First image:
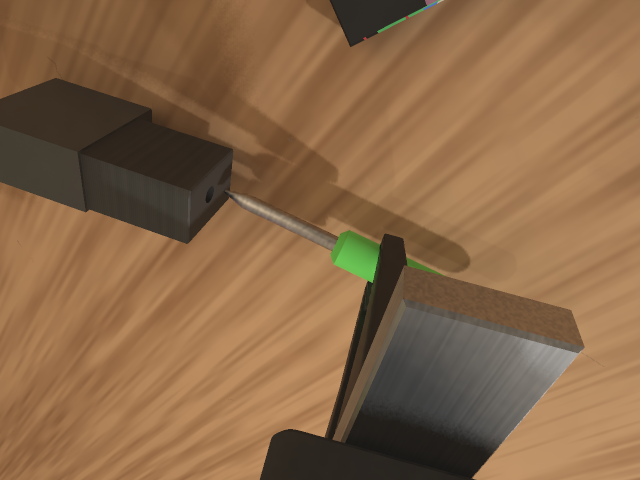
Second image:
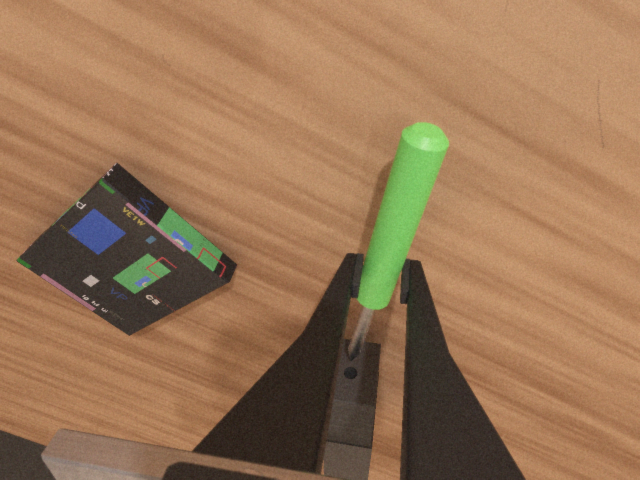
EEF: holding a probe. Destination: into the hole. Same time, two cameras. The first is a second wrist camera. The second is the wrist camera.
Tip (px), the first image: [224, 190]
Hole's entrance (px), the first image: [209, 194]
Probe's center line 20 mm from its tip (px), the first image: [285, 220]
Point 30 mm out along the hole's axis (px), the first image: [307, 227]
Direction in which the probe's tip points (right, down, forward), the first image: [-0.90, -0.43, 0.01]
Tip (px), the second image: [350, 360]
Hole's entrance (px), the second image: [350, 372]
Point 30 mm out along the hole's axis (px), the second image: [353, 323]
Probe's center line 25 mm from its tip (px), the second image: [364, 320]
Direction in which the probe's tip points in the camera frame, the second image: [-0.13, 0.72, 0.68]
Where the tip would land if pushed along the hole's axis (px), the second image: [350, 364]
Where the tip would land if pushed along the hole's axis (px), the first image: [215, 187]

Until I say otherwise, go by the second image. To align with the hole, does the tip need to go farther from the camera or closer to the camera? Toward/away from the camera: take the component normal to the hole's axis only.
Closer

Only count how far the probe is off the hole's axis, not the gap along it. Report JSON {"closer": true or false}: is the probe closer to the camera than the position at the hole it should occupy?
{"closer": false}

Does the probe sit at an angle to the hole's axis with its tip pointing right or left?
Left

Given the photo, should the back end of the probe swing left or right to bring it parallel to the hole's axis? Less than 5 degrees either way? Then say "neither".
Left
